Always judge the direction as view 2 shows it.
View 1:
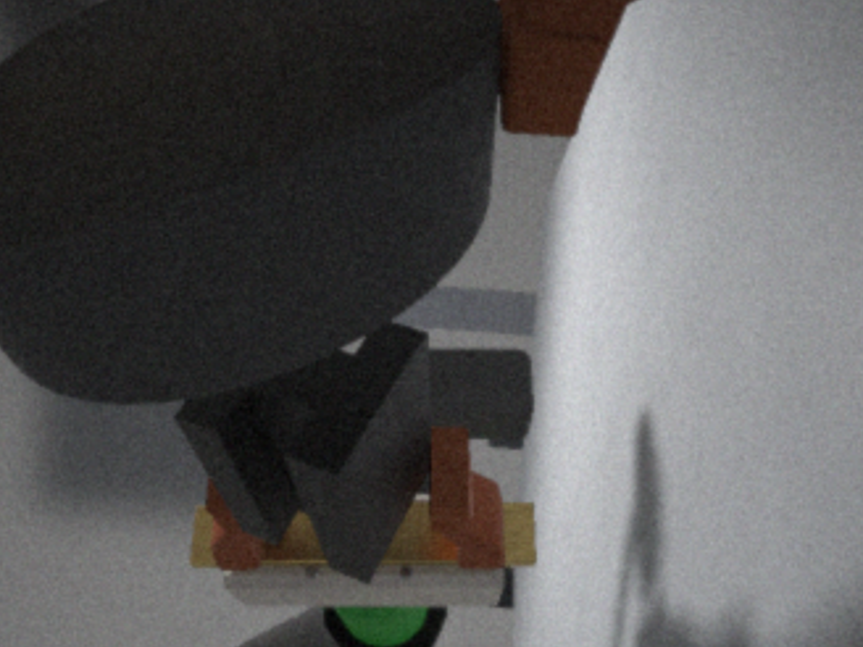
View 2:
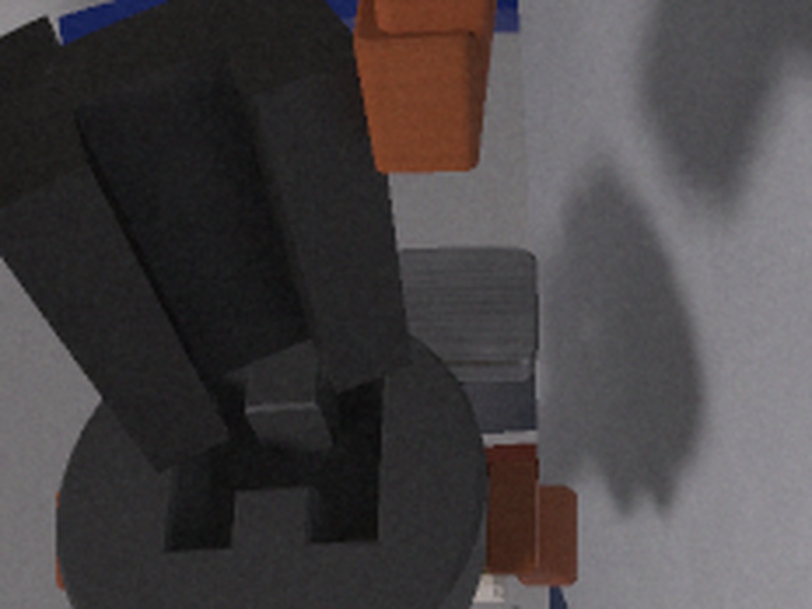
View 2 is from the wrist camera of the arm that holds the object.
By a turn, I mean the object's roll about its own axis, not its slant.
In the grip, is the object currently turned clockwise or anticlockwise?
Anticlockwise
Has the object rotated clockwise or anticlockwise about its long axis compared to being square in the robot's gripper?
Anticlockwise
